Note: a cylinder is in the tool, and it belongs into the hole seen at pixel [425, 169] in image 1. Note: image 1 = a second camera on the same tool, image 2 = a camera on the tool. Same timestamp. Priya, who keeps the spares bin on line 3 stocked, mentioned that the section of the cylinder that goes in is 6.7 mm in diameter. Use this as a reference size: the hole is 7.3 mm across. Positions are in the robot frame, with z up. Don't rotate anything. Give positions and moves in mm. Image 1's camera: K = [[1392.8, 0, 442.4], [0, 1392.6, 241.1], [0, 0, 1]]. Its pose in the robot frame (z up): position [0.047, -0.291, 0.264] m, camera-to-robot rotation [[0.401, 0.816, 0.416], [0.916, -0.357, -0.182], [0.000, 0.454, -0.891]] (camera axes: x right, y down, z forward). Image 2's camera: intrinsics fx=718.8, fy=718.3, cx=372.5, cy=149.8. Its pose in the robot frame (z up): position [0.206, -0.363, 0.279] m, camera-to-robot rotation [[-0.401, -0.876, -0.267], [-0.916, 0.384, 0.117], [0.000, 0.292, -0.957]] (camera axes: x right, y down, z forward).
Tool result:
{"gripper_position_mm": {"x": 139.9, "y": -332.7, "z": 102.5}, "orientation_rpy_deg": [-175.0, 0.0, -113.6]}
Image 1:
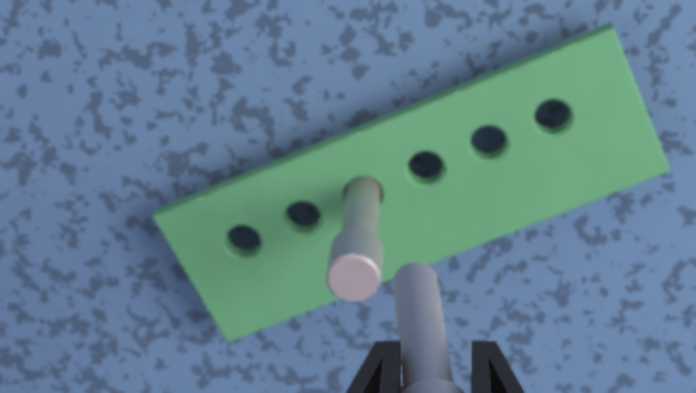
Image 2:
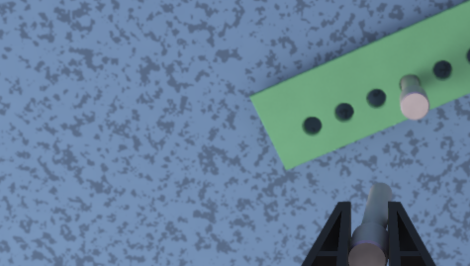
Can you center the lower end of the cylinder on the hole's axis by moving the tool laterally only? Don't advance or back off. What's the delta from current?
{"x": 11.9, "y": -4.4, "z": 0.0}

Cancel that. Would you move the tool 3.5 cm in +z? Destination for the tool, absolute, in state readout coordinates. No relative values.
{"x": 139.9, "y": -332.7, "z": 137.5}
